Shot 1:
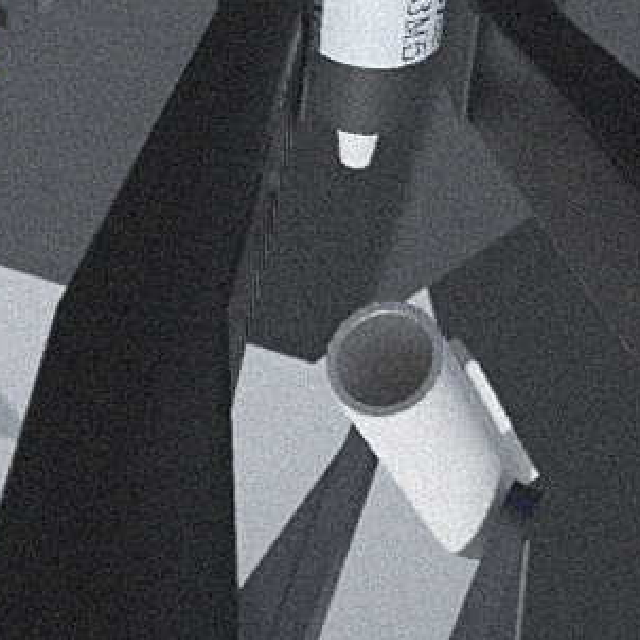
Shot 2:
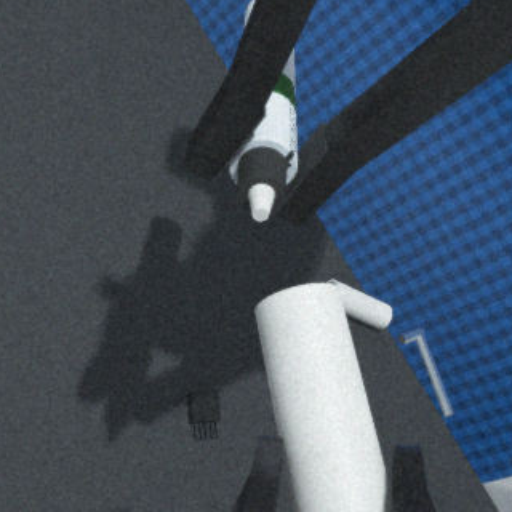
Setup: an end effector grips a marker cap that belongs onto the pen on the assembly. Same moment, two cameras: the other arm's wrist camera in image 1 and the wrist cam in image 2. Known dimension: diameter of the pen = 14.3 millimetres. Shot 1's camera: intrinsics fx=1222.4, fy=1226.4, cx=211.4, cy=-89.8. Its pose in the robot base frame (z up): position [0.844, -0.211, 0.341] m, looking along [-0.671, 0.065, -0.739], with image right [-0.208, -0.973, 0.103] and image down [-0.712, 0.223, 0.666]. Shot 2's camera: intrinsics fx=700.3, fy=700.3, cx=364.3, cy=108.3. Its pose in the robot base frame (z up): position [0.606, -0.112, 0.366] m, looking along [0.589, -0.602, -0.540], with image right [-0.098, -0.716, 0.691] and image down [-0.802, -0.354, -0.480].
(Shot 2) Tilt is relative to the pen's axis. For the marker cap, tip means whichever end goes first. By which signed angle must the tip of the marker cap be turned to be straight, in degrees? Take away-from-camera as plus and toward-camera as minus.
+27°
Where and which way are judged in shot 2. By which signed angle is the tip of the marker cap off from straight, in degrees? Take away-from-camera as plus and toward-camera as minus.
-27°
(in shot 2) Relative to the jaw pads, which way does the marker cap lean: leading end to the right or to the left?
left
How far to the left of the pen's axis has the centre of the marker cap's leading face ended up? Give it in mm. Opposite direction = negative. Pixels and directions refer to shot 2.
-8.9
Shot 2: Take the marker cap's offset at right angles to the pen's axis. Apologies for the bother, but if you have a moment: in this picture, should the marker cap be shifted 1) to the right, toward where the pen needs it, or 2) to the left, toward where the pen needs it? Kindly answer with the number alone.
2
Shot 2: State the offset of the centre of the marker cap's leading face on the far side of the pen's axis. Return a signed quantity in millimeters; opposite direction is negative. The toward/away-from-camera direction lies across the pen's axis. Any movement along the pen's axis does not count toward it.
-2.0
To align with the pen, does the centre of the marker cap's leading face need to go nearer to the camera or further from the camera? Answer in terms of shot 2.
further
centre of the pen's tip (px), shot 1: [355, 158]
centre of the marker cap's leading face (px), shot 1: [383, 357]
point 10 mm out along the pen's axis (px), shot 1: [349, 213]
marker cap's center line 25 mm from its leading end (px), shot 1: [429, 429]
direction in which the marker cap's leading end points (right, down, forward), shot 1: [-0.39, -0.69, -0.61]
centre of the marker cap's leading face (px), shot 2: [297, 299]
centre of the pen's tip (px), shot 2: [260, 214]
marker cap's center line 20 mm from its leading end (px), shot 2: [318, 392]
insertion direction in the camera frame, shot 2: [-0.10, -0.51, 0.86]
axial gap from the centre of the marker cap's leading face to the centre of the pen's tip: 31.8 mm
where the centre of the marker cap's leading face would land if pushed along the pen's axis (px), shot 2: [295, 208]
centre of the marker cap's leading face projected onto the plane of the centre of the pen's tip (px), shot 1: [405, 188]
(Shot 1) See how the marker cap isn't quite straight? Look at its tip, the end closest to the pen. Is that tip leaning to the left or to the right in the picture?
Left
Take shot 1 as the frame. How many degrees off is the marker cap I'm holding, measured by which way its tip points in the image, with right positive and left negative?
-21°
